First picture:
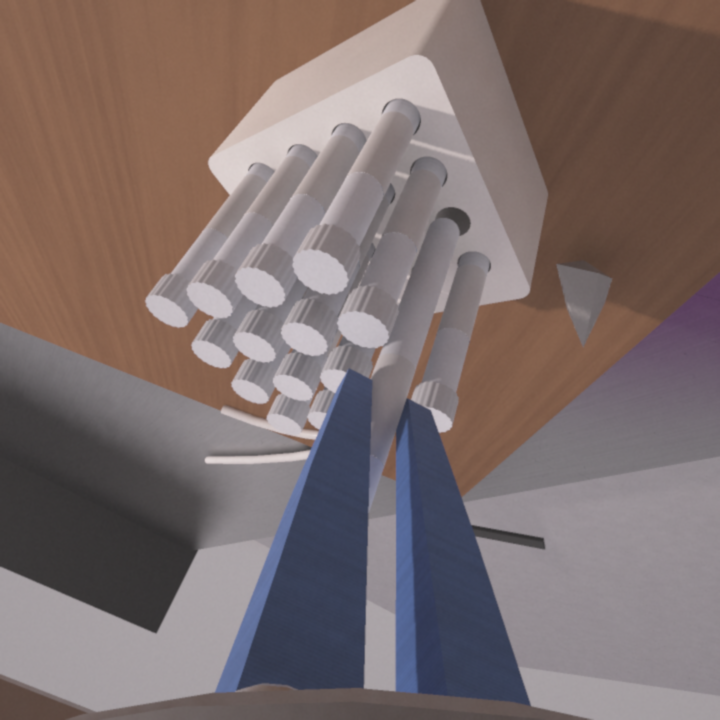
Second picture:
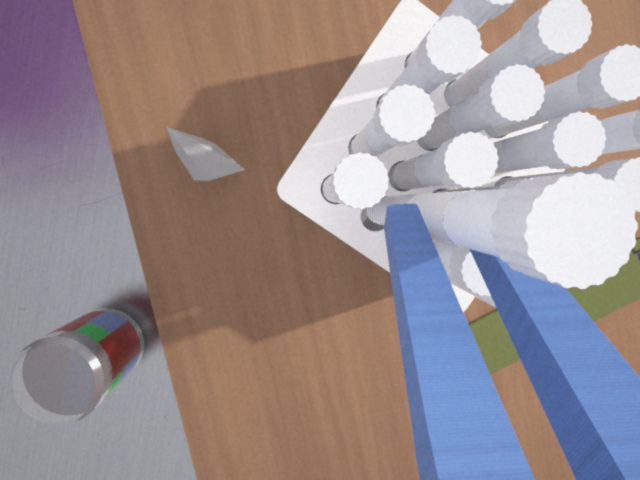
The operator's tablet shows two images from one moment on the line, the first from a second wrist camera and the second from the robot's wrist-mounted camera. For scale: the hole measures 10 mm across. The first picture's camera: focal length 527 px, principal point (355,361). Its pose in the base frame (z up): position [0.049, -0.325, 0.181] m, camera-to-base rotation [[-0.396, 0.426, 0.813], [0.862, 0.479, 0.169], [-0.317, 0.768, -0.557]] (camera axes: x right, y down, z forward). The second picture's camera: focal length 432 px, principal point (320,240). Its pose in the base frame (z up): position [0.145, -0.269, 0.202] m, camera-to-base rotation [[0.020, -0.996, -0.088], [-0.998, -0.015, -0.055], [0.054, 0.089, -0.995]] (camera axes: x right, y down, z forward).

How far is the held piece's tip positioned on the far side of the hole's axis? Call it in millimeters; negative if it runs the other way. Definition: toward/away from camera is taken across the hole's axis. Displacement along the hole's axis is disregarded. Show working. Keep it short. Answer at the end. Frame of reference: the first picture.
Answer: Tip at (444,229), hole at (452,222)
Gap along the axis ≈ 1.8 mm
Pushed straight in, it lands at (446,225)
Its miss has a component of 5.2 px further from the camera
Scale that way ≈ 2.91 px/mm
Offset = 5.2 / 2.91 = 1.8 mm
Answer: 1.8
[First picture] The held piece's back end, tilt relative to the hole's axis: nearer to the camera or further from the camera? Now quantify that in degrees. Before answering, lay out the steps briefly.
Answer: Tip at (444,229)
50 mm back along its center line: (395,368)
If it were straight, that would be at (395,368)
The difference has a component of 0.0 px nearer to the camera
At about 2.52 px/mm, that's 0.0 / 2.52 = 0.0 mm
Its back end leans asin(0.0 / 50) = 0° that way
Answer: 0°
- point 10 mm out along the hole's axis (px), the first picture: (444,245)
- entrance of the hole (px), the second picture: (375,216)
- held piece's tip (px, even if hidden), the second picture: (379,210)
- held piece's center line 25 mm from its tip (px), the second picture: (397,211)
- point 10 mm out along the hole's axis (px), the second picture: (381,217)
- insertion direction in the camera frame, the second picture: [-0.05, -0.09, 0.99]
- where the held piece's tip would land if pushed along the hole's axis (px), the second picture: (378,209)
